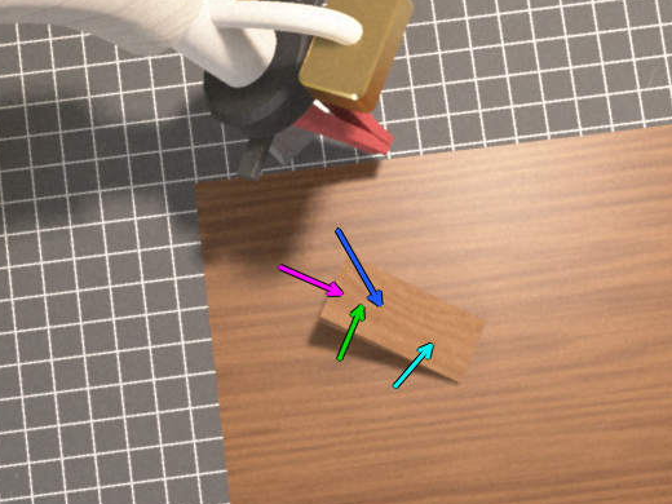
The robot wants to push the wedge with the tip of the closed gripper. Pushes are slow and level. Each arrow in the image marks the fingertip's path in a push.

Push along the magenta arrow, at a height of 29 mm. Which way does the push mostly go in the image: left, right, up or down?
right

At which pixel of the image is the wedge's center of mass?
(384, 311)

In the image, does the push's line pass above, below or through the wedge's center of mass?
Through it

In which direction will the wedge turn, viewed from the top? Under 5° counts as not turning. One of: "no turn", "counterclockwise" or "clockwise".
no turn
